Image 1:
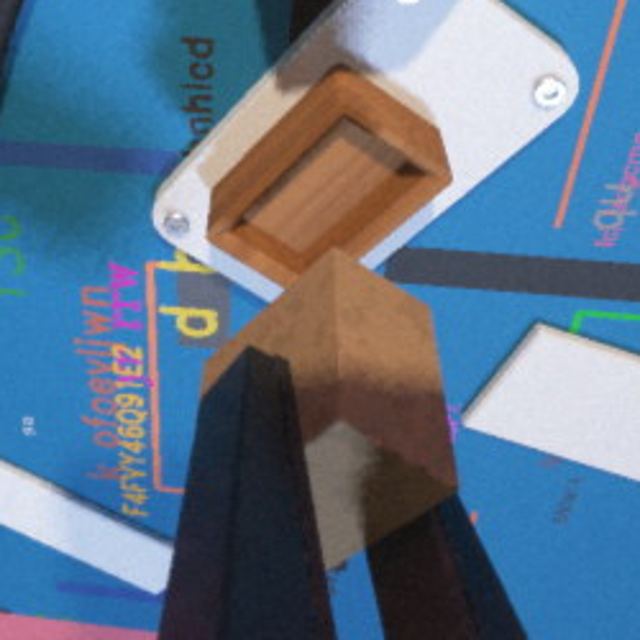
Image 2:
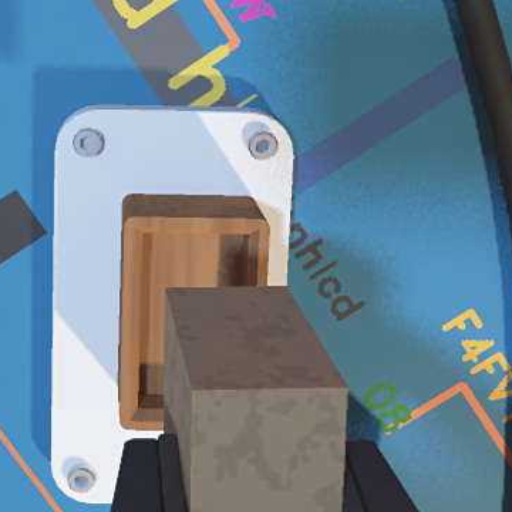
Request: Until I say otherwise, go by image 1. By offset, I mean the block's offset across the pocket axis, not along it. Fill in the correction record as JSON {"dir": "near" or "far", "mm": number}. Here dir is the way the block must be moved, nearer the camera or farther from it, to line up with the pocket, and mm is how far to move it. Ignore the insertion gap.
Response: {"dir": "near", "mm": 1}
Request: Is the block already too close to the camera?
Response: No
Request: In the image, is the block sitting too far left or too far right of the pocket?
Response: Left
